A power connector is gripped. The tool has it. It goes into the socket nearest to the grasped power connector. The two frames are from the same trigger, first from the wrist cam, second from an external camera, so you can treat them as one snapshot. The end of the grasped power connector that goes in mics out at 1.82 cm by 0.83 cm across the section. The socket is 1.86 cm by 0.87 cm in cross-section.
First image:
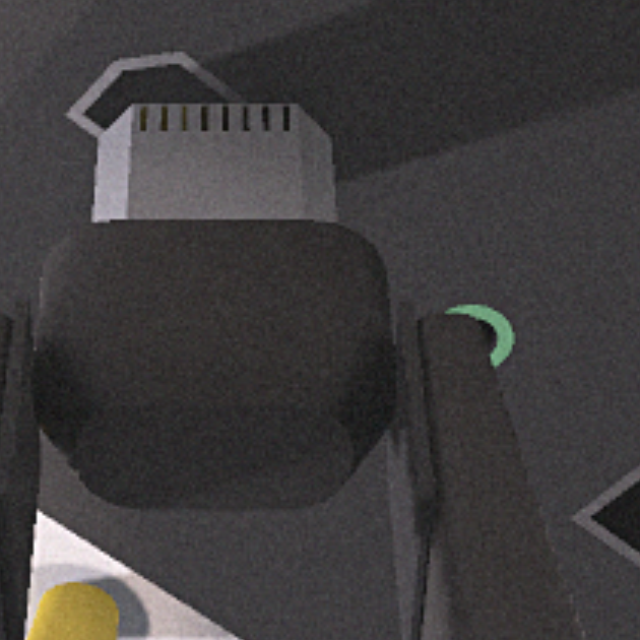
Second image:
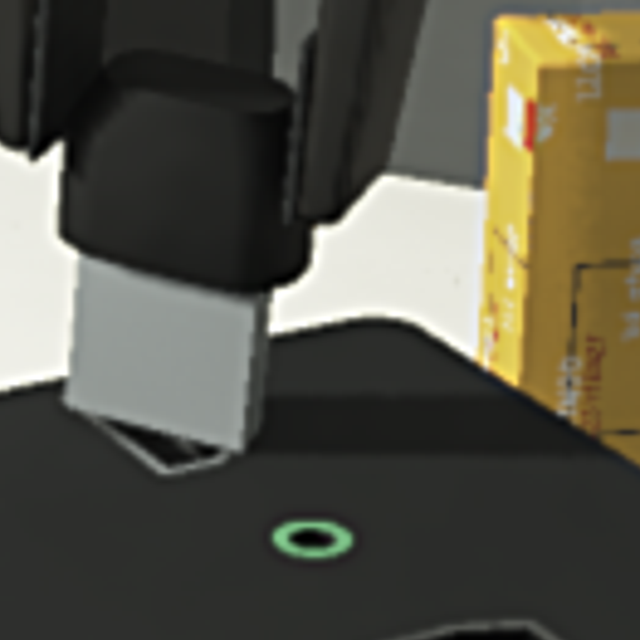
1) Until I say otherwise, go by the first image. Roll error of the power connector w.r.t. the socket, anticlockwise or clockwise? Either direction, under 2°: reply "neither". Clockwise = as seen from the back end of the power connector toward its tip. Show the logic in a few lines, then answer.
Across its tip, its midline runs from (99,145) to (330,145)
Matched to the socket, that would run from (123,84) to (302,203)
So it's rolled about 39° anticlockwise
Answer: anticlockwise

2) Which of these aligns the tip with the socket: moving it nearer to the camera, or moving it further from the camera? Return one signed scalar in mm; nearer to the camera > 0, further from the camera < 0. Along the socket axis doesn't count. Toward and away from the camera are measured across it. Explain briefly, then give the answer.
The first image: tip at (215,145), socket at (208,146)
The second image: tip at (168,412), socket at (159,424)
Let g be the gap along the axis, d the offset away from the first image's camera, and s the offset to the right in the first image
s ≈ 0.5 mm
In the first image it looks -0.1 mm out along the axis: 0.53 g + 0.85 d = -0.1
In the second image it looks 1.2 mm out along the axis: 0.91 g - 0.36 d - 0.19 s = 1.2
Solving: g = 1.1 mm, d = -0.8 mm
Answer: -0.8

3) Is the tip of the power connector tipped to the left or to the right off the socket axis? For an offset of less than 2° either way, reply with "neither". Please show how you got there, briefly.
Tip at (215,145)
30 mm back along its center line: (214,403)
If it were straight, that would be at (179,381)
The difference has a component of 38.2 px to the right
At about 14.87 px/mm, that's 38.2 / 14.87 = 2.6 mm
Its back end leans asin(2.6 / 30) = 5° that way, so its tip points to the left
Answer: left

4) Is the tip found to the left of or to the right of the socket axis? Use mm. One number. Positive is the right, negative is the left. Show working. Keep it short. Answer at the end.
Tip at (215,145), socket at (208,146)
Gap along the axis ≈ 1.1 mm
Pushed straight in, it lands at (216,138)
Its miss has a component of 6.6 px to the right
Scale that way ≈ 12.6 px/mm
Offset = 6.6 / 12.6 = 0.5 mm
Answer: 0.5

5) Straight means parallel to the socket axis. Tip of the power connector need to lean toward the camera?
No

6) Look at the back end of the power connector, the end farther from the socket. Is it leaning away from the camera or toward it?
Away
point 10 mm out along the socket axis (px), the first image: (197,216)
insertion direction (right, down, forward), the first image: [0.08, -0.59, 0.80]
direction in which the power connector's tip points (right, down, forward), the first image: [0.00, -0.64, 0.77]
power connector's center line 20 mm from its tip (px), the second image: (185,227)
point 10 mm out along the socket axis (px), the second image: (162,329)
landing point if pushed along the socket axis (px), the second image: (168,422)

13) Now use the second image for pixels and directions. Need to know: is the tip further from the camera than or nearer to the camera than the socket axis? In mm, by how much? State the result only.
0.5 mm further
